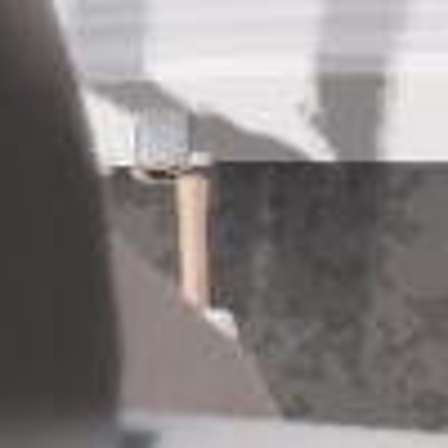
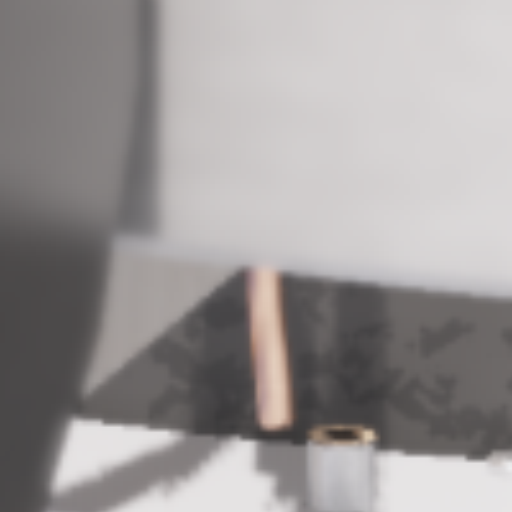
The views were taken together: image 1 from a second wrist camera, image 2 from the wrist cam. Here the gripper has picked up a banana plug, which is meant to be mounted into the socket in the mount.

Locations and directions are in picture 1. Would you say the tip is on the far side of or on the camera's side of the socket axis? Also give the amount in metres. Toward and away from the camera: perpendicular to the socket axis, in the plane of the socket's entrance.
Camera's side, 0.0066 m
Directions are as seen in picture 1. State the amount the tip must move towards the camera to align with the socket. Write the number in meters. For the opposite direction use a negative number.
-0.0066
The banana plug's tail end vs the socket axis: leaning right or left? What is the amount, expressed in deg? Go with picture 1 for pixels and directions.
Right, 7 degrees
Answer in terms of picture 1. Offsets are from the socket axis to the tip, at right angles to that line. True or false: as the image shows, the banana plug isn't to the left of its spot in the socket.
True
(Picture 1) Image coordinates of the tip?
(191, 177)
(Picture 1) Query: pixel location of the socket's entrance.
(160, 174)
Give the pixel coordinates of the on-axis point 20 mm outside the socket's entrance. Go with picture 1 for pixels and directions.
(148, 326)
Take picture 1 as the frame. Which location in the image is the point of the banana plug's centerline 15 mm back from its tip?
(197, 294)
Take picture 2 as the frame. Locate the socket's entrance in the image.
(342, 435)
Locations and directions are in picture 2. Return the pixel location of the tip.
(278, 425)
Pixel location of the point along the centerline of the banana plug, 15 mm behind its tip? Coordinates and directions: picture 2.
(264, 288)
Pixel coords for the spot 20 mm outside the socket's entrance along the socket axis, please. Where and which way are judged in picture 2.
(346, 257)
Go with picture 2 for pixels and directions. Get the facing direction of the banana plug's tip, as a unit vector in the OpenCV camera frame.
[0.08, 1.00, -0.01]
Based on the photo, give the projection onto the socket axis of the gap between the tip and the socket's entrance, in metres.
0.0018 m
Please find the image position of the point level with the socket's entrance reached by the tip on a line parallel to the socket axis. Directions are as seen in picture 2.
(278, 442)
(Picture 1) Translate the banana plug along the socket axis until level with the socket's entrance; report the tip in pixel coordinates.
(192, 163)
